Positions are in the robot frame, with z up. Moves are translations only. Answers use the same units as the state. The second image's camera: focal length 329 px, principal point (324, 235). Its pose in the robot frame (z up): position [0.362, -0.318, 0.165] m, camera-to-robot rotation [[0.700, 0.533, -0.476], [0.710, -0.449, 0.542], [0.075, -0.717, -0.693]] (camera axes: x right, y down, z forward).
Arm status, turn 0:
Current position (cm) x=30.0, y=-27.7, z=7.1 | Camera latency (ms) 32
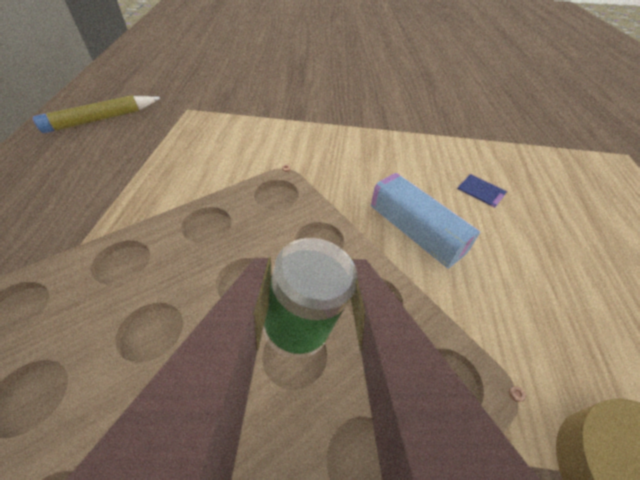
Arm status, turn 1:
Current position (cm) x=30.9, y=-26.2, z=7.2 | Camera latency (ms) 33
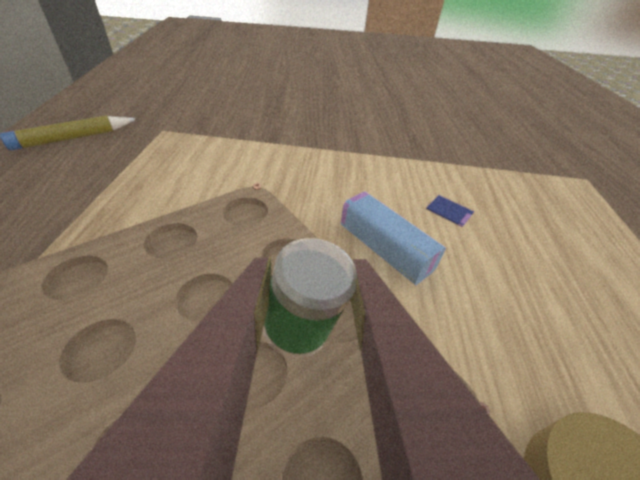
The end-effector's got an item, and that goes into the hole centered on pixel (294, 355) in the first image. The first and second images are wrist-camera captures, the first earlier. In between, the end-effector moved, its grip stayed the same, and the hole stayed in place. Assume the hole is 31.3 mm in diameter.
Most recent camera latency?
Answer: 33 ms
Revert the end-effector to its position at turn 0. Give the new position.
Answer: x=30.0, y=-27.7, z=7.1
